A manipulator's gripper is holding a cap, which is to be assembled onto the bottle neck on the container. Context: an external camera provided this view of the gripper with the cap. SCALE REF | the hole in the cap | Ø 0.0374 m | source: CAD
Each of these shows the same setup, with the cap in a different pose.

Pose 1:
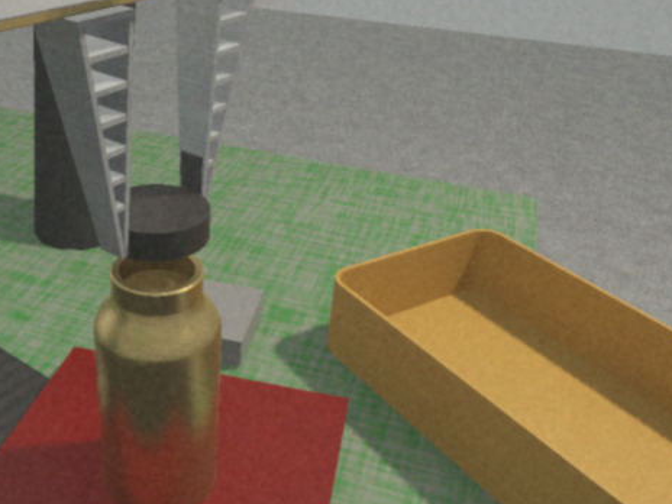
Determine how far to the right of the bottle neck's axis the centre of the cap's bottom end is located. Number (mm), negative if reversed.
-0.1
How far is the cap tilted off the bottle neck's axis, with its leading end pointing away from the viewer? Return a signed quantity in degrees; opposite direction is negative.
0
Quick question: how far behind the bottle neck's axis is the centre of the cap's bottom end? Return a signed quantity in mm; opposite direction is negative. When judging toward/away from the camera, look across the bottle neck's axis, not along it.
6.1
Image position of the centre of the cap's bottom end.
[156, 234]
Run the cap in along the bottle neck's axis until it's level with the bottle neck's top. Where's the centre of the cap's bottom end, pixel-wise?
[156, 260]
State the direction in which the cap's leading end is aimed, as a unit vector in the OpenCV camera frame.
[-0.04, 0.85, 0.52]

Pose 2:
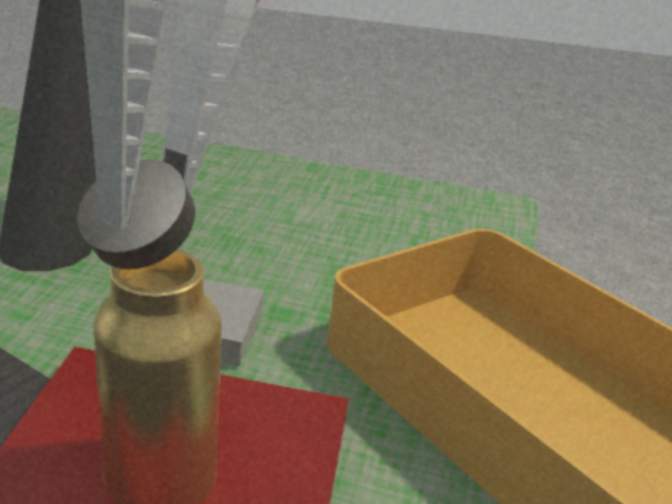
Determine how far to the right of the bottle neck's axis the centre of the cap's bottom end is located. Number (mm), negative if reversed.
-5.0
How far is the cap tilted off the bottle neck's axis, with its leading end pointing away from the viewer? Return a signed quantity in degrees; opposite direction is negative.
24
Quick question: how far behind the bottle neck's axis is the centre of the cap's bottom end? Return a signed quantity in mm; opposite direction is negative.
-0.1
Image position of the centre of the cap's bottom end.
[142, 223]
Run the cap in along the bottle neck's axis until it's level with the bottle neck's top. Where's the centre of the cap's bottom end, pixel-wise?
[144, 269]
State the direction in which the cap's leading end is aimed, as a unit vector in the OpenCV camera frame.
[0.27, 0.53, 0.80]
